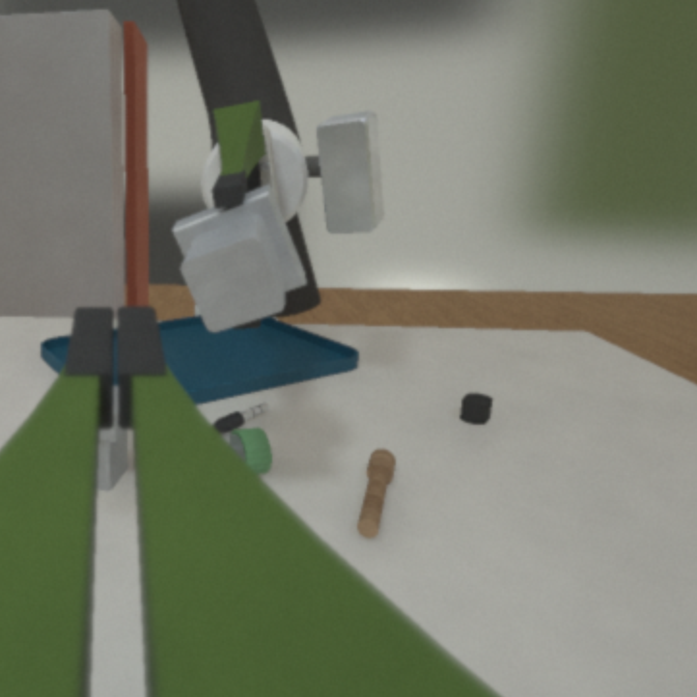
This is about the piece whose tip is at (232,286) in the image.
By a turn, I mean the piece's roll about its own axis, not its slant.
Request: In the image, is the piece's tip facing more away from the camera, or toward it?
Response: Toward
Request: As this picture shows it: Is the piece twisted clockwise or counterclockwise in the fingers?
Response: Counterclockwise
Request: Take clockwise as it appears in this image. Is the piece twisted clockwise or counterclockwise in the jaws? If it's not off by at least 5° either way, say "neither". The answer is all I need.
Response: Counterclockwise
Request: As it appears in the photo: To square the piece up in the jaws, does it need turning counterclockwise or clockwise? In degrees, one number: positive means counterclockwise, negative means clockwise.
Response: -14
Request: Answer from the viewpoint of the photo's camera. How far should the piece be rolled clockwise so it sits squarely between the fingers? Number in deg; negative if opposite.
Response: 14
